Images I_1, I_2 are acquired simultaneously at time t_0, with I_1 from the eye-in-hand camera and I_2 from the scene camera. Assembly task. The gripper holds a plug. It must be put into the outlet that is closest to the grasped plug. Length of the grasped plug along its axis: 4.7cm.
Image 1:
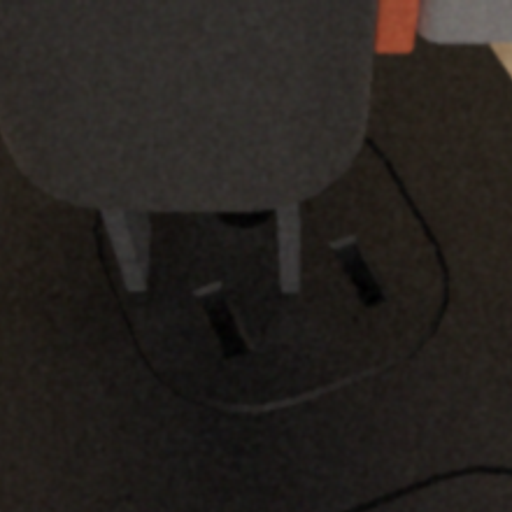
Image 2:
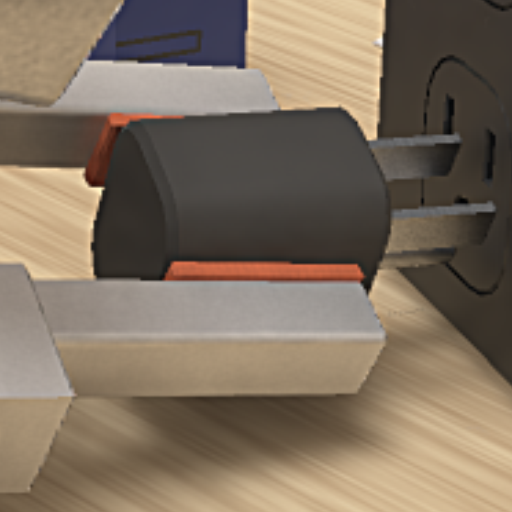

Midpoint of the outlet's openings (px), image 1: (269, 250)
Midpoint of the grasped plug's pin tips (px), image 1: (217, 211)
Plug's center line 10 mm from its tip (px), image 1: (204, 122)
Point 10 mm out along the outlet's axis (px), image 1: (263, 161)
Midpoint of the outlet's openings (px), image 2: (465, 175)
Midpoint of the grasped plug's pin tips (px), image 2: (461, 215)
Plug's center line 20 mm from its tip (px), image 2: (325, 226)
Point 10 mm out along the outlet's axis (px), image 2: (397, 184)
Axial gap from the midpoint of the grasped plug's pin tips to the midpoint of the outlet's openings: 1.6 mm
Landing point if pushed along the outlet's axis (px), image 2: (472, 214)
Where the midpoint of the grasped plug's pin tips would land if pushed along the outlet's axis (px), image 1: (219, 225)

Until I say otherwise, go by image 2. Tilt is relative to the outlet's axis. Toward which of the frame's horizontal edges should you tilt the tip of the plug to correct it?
Toward the top edge

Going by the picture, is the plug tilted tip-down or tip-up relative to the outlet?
tip-down

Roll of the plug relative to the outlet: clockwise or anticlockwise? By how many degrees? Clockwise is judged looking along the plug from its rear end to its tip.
Clockwise, 23°

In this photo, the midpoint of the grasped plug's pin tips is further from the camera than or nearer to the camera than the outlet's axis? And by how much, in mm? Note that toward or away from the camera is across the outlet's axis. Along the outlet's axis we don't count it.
Nearer, 0.8 mm

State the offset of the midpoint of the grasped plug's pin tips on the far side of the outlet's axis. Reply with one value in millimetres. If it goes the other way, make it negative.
-0.8

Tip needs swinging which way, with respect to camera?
Toward the camera.

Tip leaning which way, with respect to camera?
Away from the camera.

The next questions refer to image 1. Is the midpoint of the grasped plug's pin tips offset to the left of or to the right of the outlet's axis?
Left

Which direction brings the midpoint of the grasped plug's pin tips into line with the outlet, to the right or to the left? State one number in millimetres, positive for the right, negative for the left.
4.1
